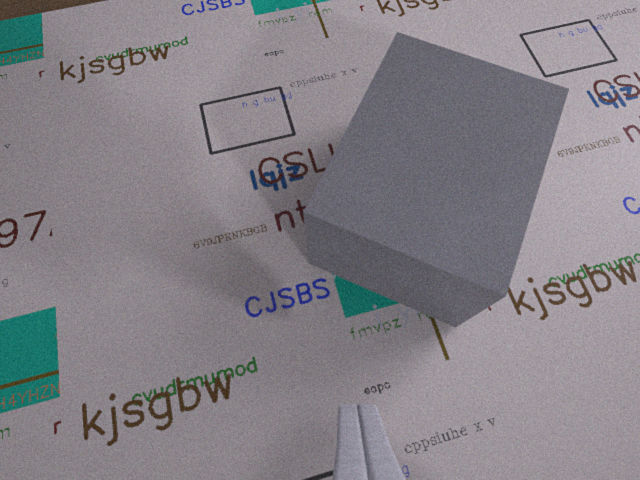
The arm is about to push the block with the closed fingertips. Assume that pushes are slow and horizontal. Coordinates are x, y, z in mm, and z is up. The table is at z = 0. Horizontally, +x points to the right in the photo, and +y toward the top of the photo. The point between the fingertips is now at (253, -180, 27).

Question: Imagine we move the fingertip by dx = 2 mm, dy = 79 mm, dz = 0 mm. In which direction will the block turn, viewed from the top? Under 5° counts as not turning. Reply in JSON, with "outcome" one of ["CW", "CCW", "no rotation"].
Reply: {"outcome": "CW"}

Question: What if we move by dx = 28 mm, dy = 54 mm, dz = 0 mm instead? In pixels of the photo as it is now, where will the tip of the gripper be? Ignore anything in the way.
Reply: (438, 233)
